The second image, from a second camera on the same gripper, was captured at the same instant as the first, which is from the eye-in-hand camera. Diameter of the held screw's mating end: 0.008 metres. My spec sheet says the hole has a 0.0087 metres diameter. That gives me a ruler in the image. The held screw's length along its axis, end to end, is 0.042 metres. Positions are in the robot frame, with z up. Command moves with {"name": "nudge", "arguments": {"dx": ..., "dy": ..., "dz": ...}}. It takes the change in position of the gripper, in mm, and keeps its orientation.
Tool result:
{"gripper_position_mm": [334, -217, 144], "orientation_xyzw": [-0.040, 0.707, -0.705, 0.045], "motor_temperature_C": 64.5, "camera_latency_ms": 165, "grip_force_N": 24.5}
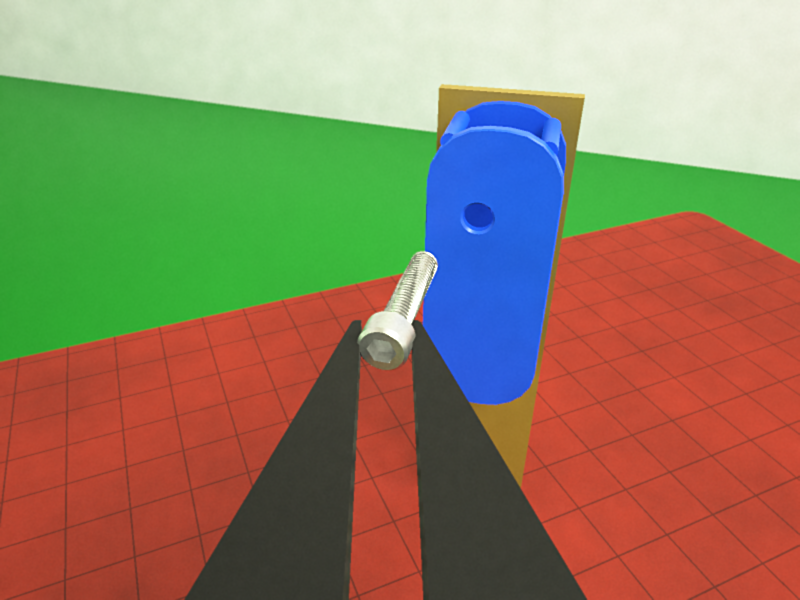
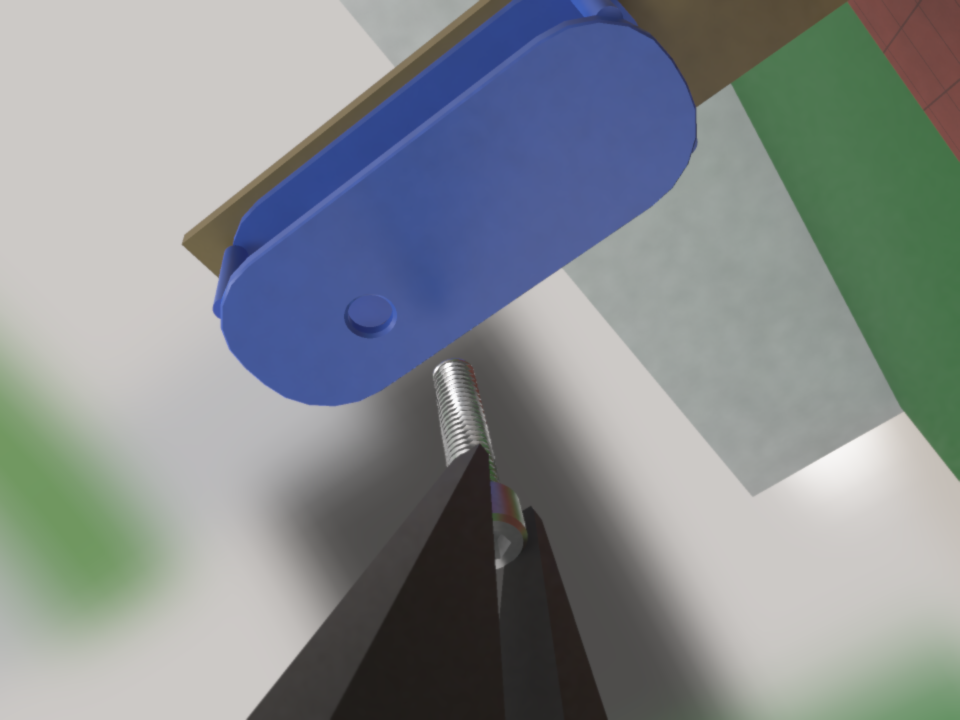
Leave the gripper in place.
{"name": "nudge", "arguments": {"dx": 0, "dy": 0, "dz": 0}}
